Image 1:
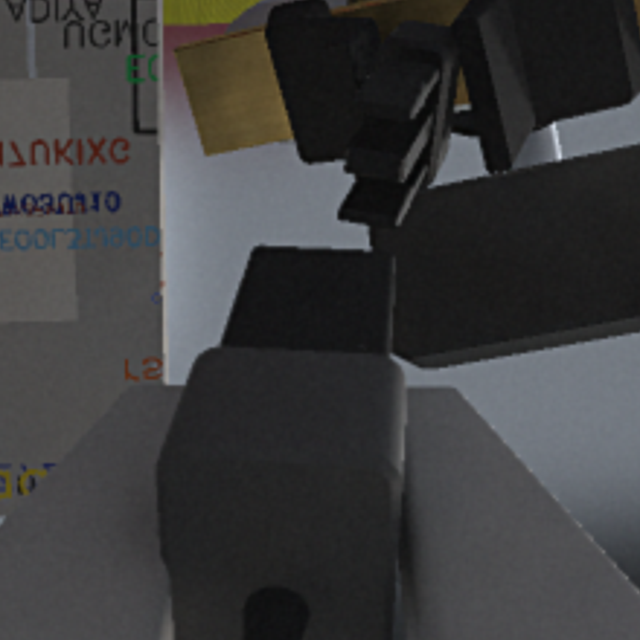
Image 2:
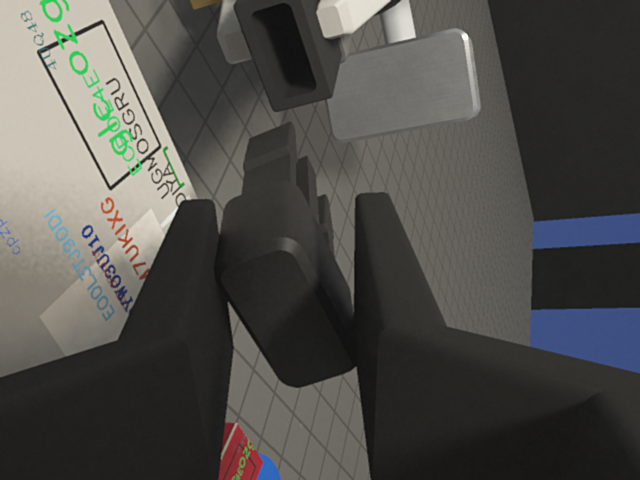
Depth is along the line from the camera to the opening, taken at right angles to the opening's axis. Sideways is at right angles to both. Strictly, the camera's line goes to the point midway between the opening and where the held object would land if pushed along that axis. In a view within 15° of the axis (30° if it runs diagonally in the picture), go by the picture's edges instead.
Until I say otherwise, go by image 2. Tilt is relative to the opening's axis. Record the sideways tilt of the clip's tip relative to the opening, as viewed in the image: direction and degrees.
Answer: Left, 7°
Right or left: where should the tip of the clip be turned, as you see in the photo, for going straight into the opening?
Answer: right
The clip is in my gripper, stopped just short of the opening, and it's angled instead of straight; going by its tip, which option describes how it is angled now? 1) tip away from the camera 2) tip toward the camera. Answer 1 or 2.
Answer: 1
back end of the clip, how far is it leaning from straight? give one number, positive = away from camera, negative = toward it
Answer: -6°
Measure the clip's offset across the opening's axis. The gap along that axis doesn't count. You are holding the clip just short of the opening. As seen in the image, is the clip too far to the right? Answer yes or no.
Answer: Yes
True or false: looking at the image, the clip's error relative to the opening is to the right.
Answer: True
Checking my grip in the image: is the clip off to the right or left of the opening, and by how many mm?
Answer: Right, 8.5 mm
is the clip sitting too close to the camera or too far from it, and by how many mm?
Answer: too far from the camera, 4.9 mm
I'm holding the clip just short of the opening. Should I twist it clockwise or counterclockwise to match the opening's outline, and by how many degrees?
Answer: Clockwise, 5 degrees.
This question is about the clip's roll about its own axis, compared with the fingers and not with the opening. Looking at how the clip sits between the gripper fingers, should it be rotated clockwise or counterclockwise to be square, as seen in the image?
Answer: Clockwise
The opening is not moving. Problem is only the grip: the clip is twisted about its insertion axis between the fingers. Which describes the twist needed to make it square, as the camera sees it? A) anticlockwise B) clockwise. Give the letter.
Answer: B
